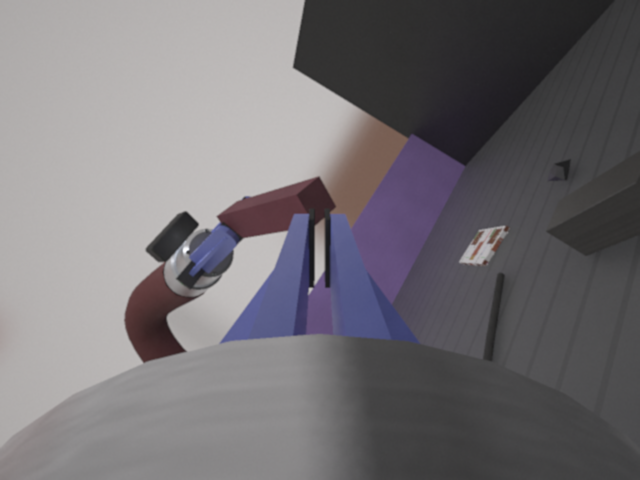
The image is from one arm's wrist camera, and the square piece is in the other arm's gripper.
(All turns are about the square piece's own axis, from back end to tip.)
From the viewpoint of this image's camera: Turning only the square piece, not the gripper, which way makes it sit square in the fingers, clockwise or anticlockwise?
anticlockwise
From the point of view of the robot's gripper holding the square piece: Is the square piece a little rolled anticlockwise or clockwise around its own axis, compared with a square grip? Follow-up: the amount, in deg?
anticlockwise, 12°
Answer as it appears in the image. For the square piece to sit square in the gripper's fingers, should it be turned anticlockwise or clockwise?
anticlockwise
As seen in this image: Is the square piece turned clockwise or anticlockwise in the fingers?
clockwise
